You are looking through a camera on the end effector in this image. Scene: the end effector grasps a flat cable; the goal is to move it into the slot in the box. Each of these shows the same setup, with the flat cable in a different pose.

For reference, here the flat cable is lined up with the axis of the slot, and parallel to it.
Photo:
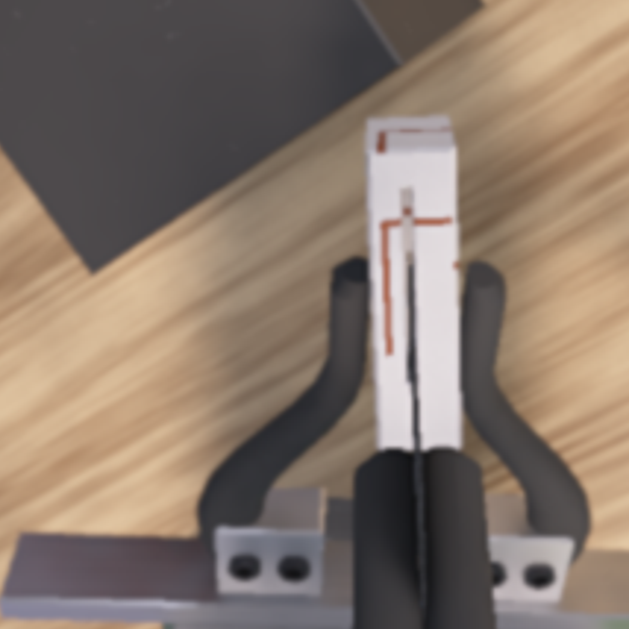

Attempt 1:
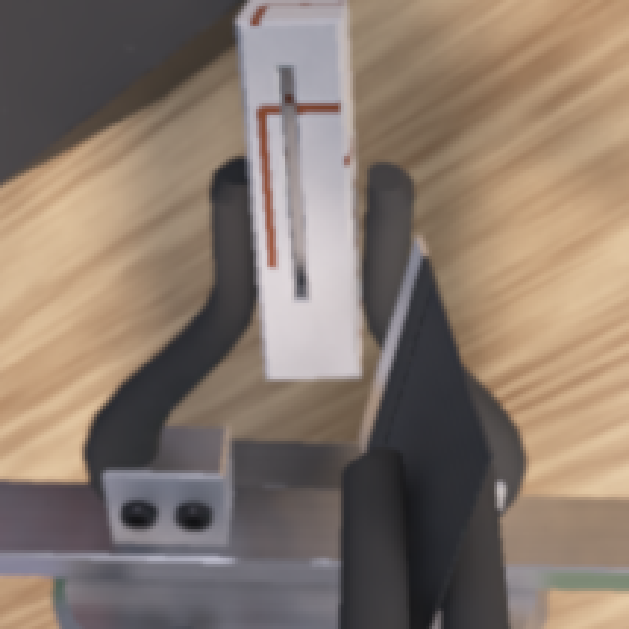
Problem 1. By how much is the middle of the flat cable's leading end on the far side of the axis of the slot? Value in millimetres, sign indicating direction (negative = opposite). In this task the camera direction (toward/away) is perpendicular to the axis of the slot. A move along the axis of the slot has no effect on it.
14.3
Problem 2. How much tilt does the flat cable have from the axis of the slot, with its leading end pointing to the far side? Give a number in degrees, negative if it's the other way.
-5
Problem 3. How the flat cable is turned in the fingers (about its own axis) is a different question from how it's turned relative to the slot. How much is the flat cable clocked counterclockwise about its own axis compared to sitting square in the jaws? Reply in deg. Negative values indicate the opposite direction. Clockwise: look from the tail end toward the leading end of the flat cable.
-16
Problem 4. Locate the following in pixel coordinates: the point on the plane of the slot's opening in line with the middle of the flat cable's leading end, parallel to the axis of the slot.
(389, 316)
